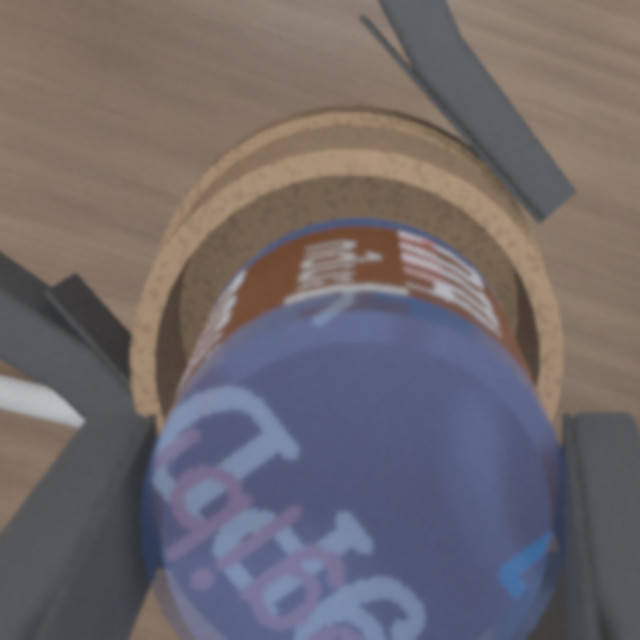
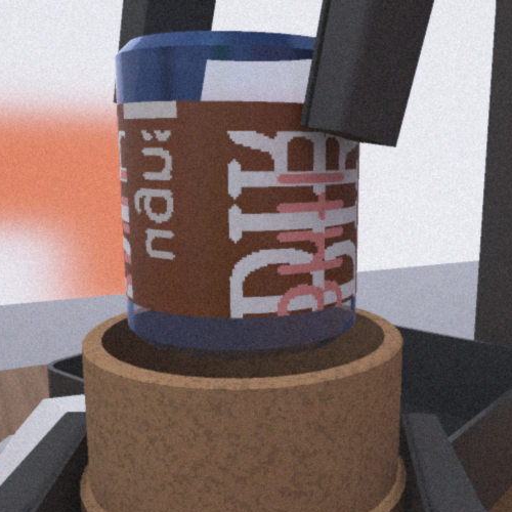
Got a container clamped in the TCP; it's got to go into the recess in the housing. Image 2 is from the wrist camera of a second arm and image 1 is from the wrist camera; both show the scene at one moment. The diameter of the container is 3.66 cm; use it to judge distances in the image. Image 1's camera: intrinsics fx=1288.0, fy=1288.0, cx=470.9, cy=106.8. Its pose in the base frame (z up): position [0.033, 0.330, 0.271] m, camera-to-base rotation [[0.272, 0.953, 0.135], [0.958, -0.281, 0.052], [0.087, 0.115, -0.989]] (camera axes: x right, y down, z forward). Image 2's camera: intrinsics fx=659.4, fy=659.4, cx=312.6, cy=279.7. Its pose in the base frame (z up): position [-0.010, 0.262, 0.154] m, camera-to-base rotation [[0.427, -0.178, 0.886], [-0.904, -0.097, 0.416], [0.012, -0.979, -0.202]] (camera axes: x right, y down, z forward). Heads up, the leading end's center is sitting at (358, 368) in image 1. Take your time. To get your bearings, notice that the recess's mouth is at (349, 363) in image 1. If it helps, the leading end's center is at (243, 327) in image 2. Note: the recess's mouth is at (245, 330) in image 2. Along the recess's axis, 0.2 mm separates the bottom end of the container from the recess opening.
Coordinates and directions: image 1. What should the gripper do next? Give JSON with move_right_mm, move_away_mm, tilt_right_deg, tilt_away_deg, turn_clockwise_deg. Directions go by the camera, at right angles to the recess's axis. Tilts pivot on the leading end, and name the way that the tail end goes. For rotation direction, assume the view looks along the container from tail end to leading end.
{"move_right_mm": -1.0, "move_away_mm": -0.4, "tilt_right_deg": 0, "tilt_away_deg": 0, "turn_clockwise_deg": 0}
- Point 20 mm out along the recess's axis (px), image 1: (348, 425)
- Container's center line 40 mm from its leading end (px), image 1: (358, 512)
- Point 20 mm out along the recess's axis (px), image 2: (244, 207)
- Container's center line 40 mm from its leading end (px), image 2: (240, 73)
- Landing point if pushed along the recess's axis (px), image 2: (243, 328)
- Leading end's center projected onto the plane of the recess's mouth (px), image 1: (358, 367)
